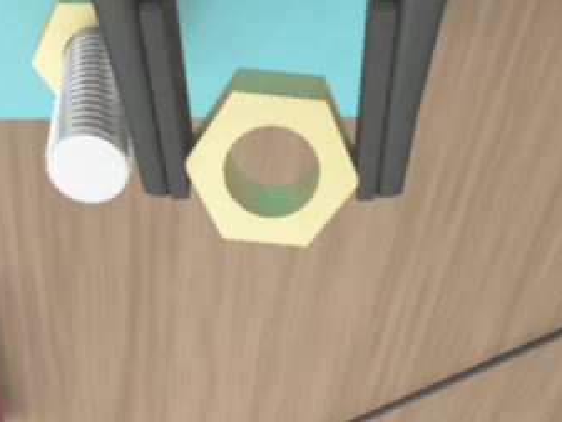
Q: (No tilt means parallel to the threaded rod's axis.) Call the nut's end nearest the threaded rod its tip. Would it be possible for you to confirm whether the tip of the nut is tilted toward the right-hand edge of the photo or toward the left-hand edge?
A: It is tilted toward the right-hand edge.
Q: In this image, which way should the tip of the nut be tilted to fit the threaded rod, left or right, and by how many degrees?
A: Left, 7 degrees
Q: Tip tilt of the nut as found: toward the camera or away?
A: As found, the tip is tilted 11° away from the camera.
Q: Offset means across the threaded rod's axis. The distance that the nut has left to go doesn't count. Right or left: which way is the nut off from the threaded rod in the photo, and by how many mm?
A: Right, 21.3 mm
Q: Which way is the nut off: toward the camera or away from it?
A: Toward the camera, 5.5 mm.
